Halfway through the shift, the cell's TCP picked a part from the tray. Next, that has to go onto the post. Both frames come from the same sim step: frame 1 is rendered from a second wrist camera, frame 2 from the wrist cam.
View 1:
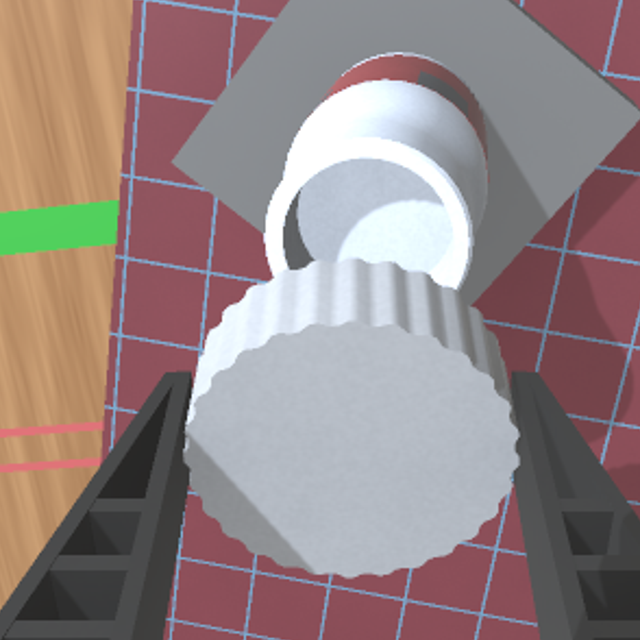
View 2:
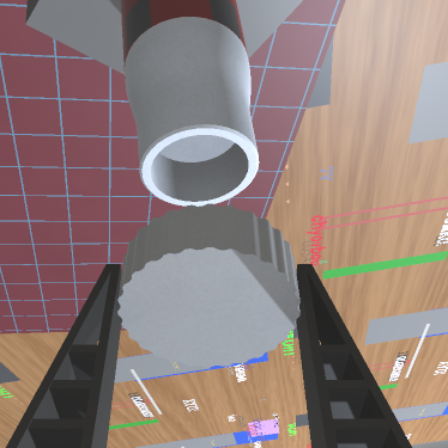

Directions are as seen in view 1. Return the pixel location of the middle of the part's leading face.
(351, 390)
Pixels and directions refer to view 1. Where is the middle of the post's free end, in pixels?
(367, 242)
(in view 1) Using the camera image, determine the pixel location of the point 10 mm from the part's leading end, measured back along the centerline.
(351, 445)
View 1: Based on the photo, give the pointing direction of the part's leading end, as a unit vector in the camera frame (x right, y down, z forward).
[0.00, -0.55, 0.84]
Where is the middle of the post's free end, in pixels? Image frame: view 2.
(199, 170)
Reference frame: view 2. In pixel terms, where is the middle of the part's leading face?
(209, 270)
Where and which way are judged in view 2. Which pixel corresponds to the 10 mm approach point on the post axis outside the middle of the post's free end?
(203, 200)
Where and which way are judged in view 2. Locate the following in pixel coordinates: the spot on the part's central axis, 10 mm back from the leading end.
(209, 304)
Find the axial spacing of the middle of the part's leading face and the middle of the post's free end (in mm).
35 mm
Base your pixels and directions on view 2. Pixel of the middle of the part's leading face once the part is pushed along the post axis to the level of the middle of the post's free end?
(193, 150)
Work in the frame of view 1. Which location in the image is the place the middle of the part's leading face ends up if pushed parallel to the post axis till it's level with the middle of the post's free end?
(376, 291)
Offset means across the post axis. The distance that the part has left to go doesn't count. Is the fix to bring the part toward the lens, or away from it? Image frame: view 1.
Toward the lens, 7 mm.
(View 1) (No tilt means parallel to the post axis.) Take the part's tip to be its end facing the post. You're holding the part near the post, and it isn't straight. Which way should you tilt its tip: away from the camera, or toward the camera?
away
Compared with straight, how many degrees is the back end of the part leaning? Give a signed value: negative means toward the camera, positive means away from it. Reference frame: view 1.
+11°
